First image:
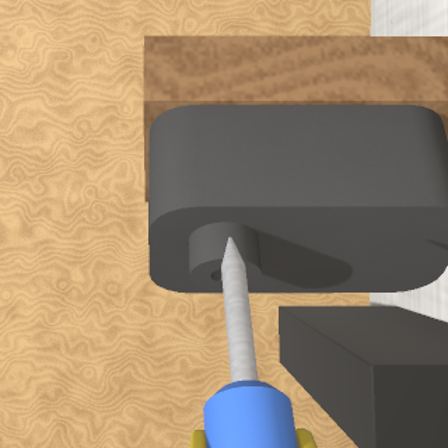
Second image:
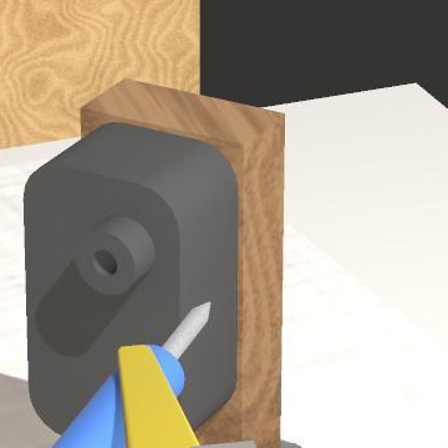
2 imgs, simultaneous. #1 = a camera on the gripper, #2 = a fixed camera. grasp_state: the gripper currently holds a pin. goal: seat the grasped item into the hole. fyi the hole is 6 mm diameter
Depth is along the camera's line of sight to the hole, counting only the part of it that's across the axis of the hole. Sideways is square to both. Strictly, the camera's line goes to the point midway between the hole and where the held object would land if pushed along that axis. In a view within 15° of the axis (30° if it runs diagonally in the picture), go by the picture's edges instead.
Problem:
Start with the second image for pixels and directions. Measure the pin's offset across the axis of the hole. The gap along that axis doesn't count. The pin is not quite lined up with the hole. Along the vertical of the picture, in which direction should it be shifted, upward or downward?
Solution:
Upward
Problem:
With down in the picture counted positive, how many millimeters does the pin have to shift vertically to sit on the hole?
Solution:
-19.8 mm
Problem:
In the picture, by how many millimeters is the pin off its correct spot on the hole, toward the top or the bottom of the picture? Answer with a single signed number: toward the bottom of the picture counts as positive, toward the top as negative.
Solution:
+19.8 mm
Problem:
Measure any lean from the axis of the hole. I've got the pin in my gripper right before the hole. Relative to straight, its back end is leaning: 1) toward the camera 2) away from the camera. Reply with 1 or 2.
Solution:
1
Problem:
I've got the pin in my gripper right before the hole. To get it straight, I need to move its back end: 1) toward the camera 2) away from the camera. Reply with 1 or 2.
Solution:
2
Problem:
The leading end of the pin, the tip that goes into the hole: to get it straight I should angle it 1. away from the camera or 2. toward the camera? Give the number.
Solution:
2
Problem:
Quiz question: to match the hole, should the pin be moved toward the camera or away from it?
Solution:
Away from it
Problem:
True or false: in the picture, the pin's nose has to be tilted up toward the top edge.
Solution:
False
